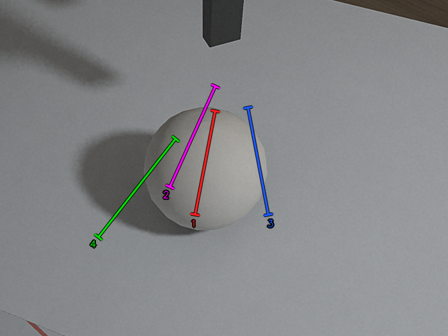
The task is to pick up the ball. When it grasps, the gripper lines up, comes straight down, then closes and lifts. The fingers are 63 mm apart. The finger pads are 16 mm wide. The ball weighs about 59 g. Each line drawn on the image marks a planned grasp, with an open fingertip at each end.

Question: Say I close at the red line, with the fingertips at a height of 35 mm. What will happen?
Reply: It's held firmly, and lifts cleanly.
